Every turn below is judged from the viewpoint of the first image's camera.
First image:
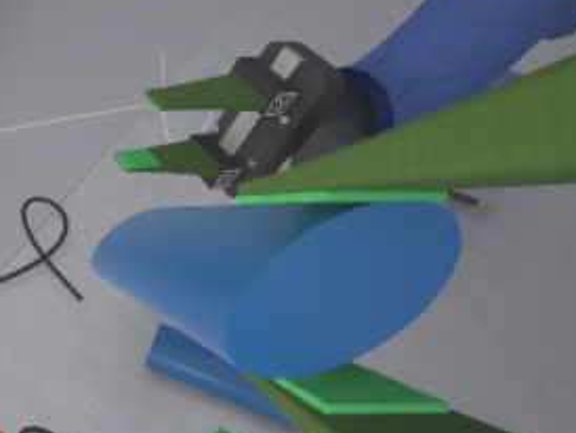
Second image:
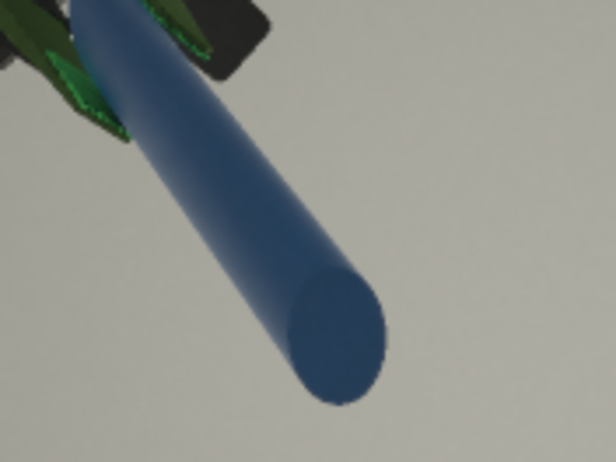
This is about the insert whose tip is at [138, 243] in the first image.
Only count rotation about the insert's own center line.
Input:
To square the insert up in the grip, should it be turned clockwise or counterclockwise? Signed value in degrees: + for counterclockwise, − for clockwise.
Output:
-31.2
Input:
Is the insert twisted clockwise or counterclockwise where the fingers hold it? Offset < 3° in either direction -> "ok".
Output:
counterclockwise
